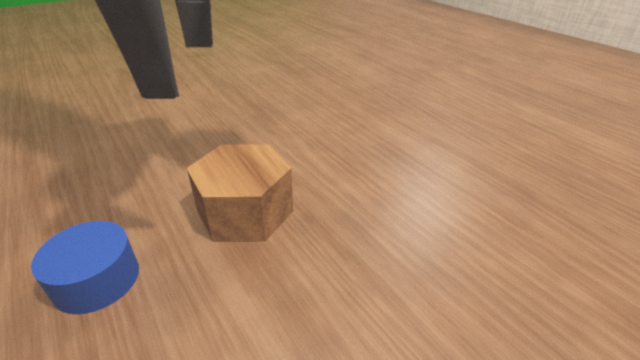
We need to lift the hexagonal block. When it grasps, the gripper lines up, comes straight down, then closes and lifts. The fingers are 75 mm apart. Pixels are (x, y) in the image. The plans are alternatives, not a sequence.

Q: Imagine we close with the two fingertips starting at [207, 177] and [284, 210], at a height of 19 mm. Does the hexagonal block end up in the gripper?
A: Yes

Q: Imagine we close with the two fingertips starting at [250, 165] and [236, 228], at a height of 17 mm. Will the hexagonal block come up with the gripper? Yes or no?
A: Yes

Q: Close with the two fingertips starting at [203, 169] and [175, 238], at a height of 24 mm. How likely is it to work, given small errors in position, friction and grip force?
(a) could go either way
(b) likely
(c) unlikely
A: c

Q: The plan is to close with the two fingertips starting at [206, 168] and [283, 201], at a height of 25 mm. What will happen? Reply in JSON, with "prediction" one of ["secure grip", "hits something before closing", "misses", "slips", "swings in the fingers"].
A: {"prediction": "secure grip"}

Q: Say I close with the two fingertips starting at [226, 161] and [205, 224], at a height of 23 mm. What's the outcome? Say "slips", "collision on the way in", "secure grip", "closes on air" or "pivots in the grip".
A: secure grip

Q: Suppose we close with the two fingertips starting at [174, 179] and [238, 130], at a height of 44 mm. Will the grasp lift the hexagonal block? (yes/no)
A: no
